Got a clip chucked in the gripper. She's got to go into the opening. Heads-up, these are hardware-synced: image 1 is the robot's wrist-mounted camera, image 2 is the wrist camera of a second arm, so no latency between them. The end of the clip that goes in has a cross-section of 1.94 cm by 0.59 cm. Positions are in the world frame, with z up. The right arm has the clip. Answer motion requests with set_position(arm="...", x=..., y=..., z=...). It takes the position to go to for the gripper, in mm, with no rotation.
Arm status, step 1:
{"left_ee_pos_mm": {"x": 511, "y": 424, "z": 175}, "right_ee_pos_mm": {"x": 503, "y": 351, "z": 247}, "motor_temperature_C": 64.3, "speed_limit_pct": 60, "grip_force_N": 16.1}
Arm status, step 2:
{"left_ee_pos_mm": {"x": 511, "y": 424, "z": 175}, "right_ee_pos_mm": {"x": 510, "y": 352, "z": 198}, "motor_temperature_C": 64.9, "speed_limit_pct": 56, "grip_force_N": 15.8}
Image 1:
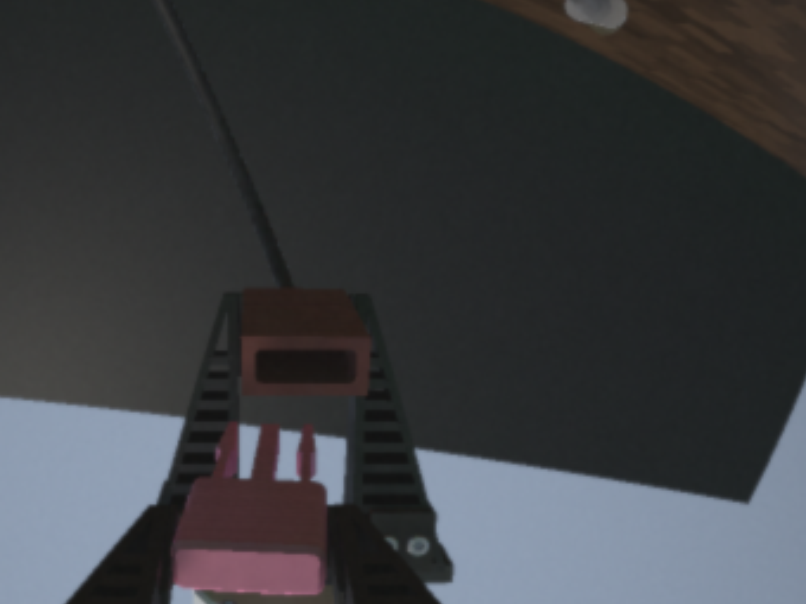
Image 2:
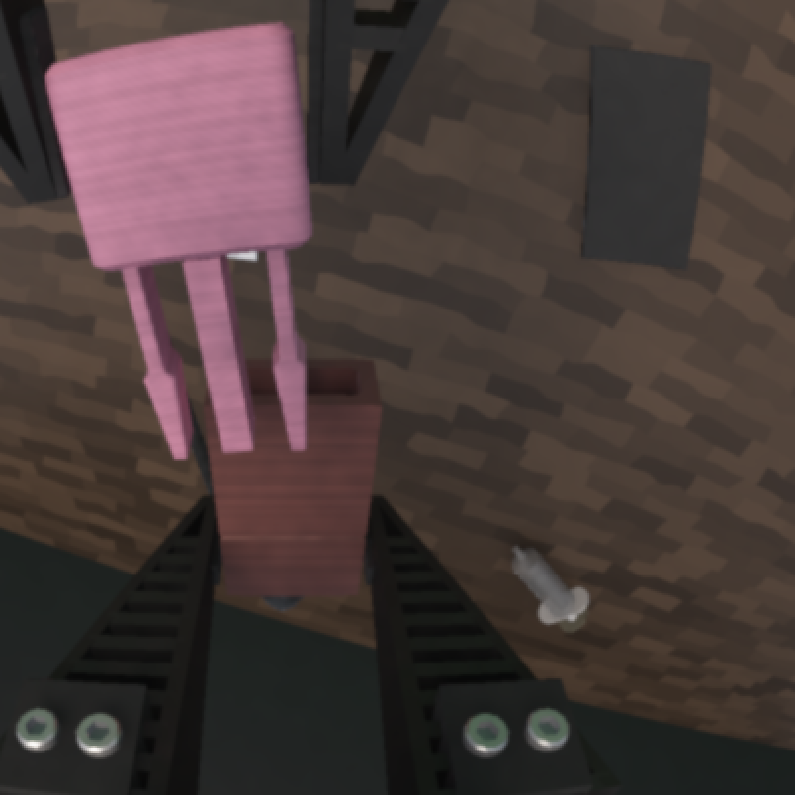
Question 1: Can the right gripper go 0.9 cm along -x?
set_position(arm="right", x=501, y=352, z=198)

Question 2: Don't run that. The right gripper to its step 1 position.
set_position(arm="right", x=503, y=351, z=247)

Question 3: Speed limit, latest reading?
56%
